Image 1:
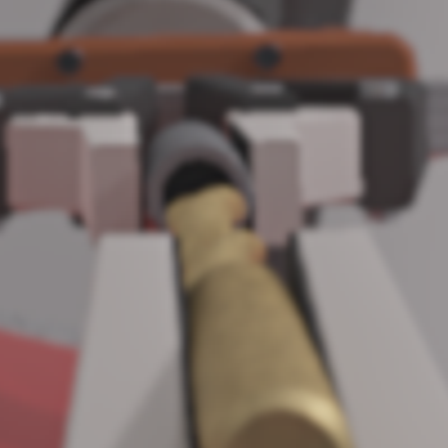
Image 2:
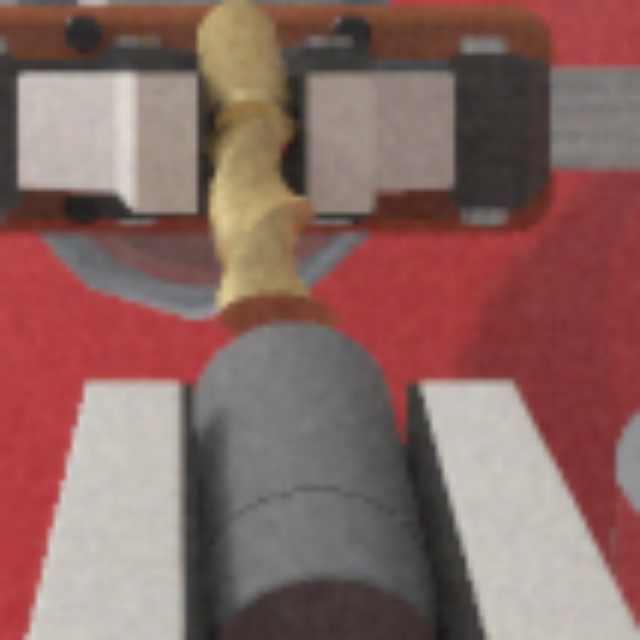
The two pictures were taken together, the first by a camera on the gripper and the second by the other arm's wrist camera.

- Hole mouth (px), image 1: (198, 196)
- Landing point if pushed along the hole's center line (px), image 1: (200, 197)
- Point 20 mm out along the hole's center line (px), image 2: (272, 255)
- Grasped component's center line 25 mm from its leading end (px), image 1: (224, 275)
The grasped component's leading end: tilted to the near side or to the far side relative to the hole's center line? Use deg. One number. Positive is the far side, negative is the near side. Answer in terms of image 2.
-3
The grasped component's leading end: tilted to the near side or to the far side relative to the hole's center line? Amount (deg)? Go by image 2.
Near side, 3°
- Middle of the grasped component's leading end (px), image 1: (206, 212)
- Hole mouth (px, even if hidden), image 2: (291, 407)
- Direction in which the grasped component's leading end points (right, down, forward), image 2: [0.00, 0.27, -0.96]
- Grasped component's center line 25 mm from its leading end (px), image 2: (258, 180)
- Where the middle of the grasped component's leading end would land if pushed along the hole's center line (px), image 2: (289, 409)
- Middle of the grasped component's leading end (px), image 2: (278, 318)
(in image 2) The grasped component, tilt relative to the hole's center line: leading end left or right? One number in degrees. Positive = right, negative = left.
1
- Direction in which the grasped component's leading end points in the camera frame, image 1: [0.00, -0.05, 1.00]
